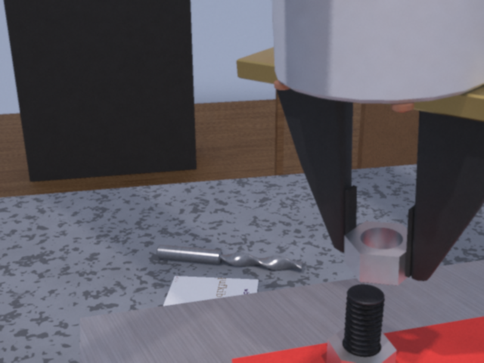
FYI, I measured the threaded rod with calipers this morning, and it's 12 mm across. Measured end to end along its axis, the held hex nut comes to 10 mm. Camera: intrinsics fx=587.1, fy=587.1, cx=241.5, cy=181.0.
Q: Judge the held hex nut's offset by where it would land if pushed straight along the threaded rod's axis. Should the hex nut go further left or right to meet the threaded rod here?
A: left
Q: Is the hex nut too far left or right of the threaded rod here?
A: right
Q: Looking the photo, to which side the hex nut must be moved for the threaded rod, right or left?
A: Left
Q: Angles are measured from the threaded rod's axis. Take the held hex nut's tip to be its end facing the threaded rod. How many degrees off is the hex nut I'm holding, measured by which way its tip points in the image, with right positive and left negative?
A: 3°
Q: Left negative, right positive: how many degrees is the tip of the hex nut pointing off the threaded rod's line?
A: 3°
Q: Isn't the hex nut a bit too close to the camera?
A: No
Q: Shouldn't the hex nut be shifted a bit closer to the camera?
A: Yes
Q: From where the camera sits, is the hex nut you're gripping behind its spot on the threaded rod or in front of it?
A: Behind
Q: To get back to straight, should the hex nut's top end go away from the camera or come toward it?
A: Away
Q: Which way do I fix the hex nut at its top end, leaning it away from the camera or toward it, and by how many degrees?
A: Away from the camera, 5°
